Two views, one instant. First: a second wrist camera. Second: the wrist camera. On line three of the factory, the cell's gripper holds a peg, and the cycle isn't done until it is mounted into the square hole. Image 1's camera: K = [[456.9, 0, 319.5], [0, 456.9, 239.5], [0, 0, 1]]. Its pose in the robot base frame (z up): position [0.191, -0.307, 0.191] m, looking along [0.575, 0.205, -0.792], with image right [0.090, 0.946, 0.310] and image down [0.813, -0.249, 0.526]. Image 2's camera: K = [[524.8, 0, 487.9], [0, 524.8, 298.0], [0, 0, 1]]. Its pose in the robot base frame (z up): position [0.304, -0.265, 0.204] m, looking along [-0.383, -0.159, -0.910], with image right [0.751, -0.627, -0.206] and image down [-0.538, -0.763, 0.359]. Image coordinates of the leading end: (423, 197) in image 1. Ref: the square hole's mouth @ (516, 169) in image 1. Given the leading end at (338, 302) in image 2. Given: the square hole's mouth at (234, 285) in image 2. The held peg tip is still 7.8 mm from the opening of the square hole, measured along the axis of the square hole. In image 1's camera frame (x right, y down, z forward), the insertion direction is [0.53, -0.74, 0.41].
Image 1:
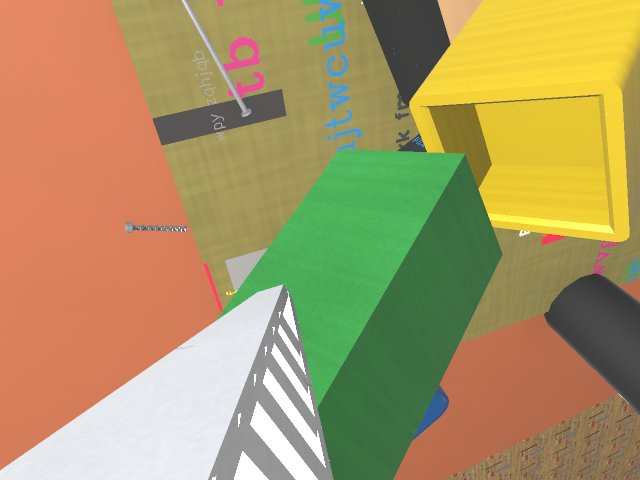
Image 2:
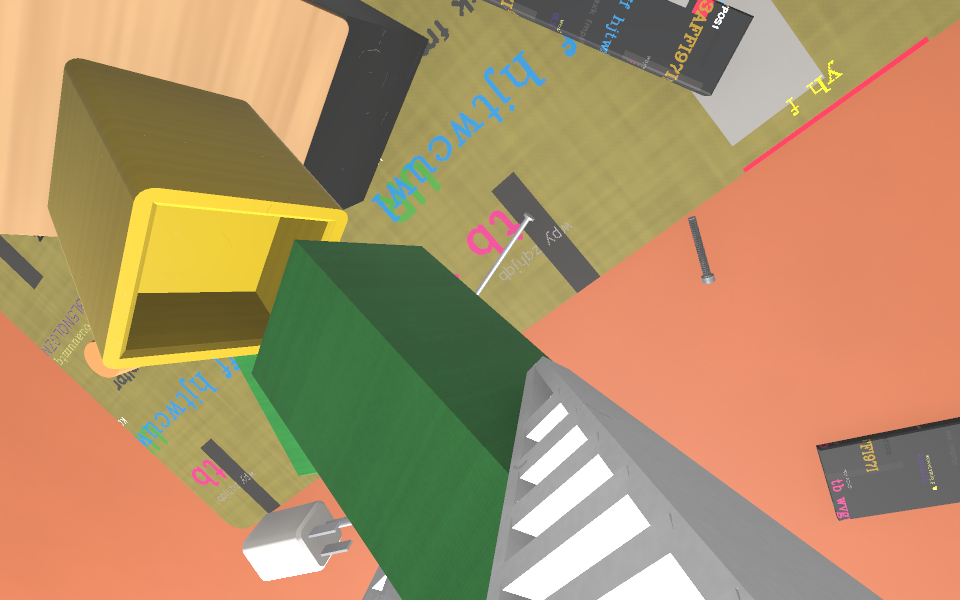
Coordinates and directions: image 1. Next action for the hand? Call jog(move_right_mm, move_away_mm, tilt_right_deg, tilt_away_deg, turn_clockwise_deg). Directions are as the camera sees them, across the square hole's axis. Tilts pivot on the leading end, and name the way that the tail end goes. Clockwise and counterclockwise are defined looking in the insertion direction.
jog(13.3, -10.9, 0, -4, 0)
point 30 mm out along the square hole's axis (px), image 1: (452, 292)
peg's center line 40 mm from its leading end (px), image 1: (325, 360)
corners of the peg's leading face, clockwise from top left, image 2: (295, 242), (412, 247), (369, 347), (256, 363)
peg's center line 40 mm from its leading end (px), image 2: (465, 445)
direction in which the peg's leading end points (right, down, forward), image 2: [-0.65, -0.57, 0.50]
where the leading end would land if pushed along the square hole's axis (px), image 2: (320, 279)
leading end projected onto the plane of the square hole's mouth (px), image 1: (438, 171)
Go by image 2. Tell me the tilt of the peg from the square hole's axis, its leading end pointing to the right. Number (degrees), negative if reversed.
-3
